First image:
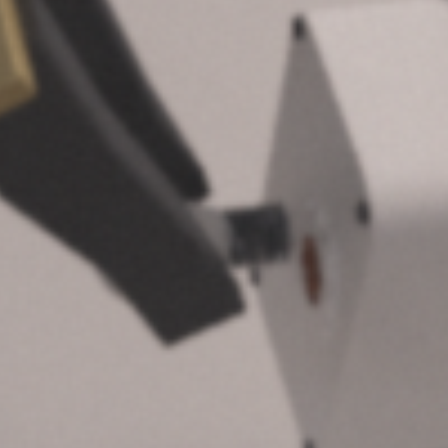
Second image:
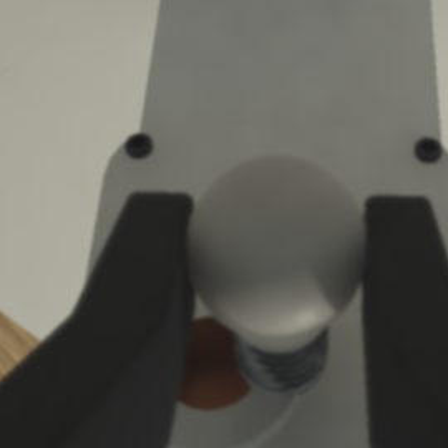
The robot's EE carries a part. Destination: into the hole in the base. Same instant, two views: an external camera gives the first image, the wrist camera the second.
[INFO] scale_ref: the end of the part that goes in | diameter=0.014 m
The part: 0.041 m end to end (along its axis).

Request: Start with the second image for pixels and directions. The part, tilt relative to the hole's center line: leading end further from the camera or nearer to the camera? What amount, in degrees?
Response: 0 deg
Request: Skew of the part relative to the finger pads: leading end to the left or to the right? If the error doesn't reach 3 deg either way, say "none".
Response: none
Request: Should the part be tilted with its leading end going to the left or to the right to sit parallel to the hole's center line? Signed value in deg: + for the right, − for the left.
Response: -1
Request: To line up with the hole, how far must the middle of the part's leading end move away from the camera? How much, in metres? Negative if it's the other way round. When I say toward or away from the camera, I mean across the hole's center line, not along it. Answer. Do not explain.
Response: 0.0018
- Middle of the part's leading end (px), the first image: (284, 232)
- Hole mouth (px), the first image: (311, 270)
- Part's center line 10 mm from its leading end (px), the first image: (238, 238)
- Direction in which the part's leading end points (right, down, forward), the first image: [0.99, -0.14, 0.08]
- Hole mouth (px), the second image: (211, 361)
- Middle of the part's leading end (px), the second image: (282, 355)
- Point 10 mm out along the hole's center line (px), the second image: (207, 328)
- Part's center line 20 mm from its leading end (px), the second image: (278, 283)
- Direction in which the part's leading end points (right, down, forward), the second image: [0.00, 0.72, 0.69]
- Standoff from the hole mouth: 0.0031 m
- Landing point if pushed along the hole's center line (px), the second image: (282, 365)
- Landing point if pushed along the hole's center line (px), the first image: (298, 230)
